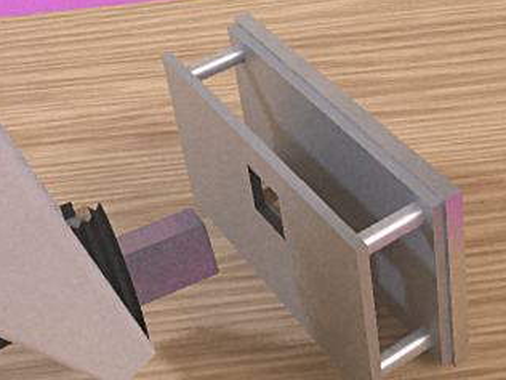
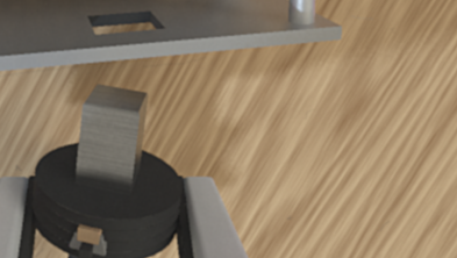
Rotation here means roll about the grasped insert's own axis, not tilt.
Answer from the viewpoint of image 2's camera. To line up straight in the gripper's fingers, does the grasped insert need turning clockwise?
No
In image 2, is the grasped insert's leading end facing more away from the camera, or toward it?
Toward
